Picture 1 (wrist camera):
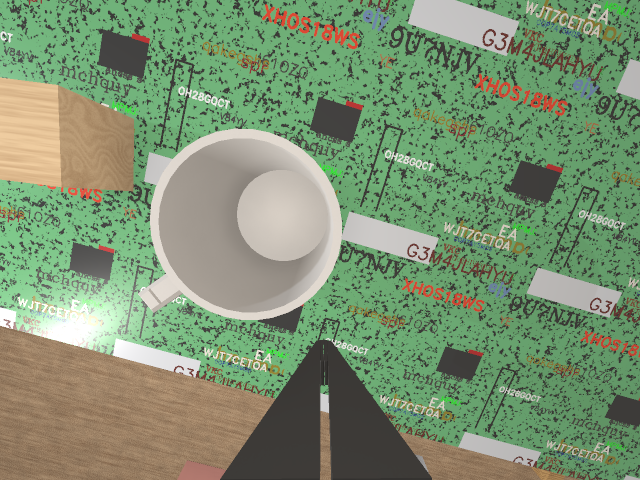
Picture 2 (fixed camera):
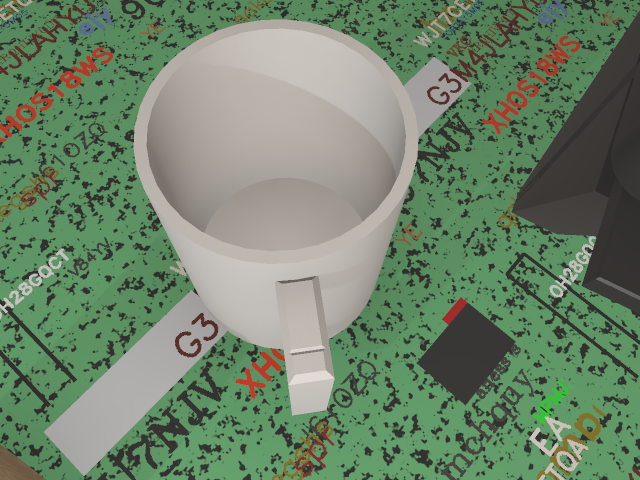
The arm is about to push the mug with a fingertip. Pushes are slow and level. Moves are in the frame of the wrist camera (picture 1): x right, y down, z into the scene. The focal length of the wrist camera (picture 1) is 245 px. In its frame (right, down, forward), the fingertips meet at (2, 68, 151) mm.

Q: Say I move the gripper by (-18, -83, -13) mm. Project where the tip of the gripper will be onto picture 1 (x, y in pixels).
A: (293, 214)

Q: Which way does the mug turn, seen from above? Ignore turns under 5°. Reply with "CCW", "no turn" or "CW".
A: CCW

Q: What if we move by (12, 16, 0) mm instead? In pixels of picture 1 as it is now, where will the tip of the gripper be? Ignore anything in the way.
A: (343, 377)

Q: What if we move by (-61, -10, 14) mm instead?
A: (232, 327)

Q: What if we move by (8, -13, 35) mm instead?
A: (333, 312)

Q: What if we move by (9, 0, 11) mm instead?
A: (337, 343)

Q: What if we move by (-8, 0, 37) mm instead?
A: (312, 328)

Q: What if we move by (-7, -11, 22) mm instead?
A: (313, 321)

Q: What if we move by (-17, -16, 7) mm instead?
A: (297, 321)
